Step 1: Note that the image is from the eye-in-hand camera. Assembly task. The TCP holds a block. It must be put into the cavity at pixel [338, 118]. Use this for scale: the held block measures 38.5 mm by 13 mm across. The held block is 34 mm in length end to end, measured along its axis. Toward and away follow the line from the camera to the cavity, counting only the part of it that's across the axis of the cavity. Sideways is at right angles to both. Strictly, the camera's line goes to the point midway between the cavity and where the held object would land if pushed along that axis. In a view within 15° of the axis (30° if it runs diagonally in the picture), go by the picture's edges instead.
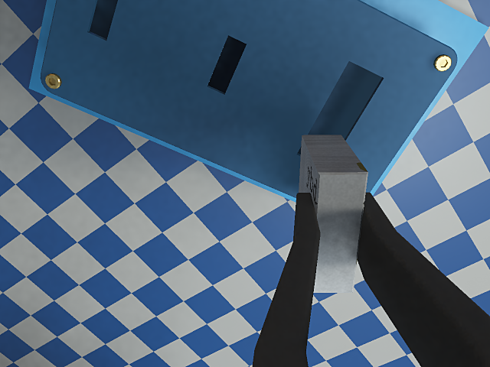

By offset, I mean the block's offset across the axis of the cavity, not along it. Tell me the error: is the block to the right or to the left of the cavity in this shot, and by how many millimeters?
To the left, 14 millimeters
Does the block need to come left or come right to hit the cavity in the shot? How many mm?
Right, 14 mm
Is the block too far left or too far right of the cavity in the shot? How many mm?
Left, 14 mm
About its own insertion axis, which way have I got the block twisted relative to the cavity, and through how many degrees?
Counterclockwise, through 24 degrees.
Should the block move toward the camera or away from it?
toward
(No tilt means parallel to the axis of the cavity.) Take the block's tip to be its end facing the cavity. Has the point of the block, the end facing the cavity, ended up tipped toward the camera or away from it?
Away from it
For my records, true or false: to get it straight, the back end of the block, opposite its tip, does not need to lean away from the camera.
False
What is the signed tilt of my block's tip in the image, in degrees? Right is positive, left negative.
-4°
